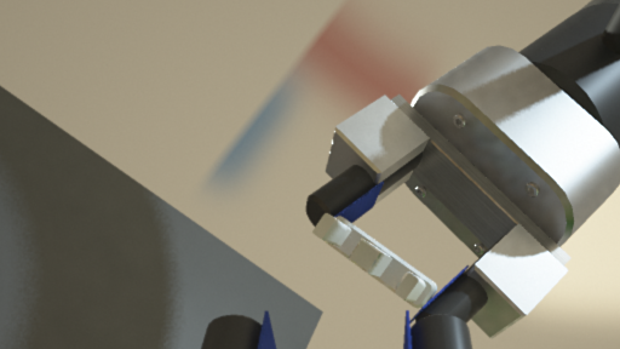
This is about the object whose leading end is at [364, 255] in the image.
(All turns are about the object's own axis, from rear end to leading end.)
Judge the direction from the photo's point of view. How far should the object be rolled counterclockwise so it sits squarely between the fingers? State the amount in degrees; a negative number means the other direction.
-10
